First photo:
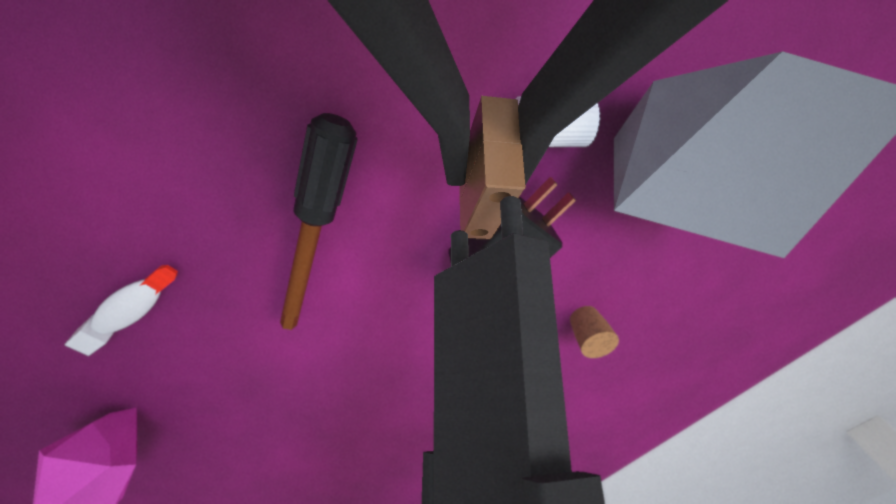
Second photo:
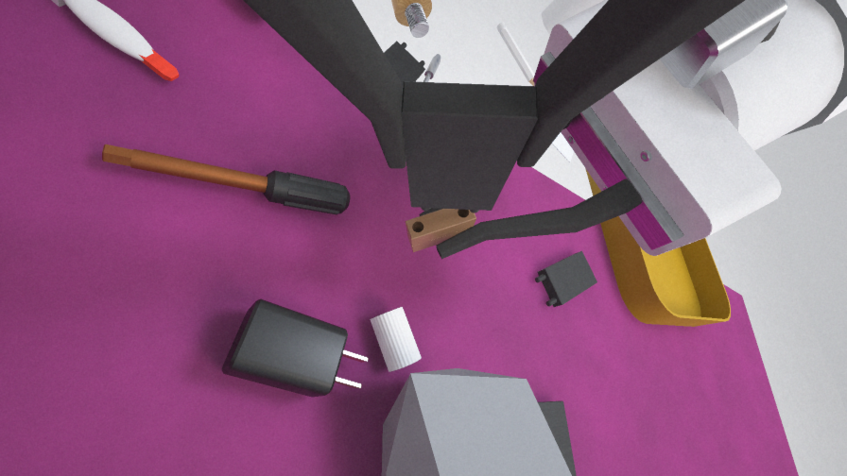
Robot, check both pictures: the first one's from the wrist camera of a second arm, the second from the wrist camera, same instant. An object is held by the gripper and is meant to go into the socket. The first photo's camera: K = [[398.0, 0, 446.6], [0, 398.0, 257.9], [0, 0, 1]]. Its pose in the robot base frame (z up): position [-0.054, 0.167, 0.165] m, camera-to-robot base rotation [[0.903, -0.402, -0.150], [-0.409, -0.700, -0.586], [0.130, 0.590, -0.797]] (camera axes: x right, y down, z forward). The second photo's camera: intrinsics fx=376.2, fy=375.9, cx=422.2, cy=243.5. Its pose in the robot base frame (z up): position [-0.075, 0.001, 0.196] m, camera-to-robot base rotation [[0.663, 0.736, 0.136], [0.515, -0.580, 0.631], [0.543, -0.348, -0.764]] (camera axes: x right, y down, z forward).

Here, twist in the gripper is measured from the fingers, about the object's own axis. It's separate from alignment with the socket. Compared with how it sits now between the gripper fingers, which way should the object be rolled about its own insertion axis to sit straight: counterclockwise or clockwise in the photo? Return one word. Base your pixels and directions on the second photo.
counterclockwise
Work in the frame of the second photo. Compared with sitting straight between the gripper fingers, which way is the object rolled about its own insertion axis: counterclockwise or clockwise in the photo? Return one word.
clockwise
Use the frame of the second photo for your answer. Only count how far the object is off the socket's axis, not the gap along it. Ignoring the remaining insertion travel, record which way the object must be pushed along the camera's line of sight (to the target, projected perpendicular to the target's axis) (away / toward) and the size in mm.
Toward, 5 mm
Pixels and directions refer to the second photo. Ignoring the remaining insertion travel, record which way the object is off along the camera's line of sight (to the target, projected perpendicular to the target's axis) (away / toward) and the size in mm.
Away, 5 mm
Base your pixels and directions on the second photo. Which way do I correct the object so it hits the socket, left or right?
left
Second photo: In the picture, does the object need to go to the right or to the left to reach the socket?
It needs to go to the left.
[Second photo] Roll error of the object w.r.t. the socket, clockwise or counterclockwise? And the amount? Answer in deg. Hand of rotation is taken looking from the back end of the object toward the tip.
clockwise, 21°
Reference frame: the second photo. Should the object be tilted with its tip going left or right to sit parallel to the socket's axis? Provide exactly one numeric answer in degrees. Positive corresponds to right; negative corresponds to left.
0
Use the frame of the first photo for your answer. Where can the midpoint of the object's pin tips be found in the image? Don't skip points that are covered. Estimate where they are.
(482, 217)
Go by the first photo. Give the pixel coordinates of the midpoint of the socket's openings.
(488, 216)
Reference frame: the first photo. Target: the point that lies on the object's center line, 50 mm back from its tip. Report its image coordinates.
(492, 454)
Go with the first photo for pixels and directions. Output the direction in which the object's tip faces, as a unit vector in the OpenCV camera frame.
[-0.01, -0.94, 0.33]
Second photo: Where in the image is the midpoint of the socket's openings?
(440, 219)
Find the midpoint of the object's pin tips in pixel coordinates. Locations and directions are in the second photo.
(449, 207)
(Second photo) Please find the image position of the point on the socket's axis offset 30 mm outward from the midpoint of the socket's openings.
(444, 192)
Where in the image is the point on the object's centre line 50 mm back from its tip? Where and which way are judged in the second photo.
(460, 149)
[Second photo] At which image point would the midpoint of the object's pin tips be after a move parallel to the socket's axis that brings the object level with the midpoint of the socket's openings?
(449, 209)
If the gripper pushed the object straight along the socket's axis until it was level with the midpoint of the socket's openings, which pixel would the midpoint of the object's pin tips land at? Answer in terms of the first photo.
(481, 207)
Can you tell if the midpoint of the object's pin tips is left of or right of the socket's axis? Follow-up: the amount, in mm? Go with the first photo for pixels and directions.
left, 2 mm
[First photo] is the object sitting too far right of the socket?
no
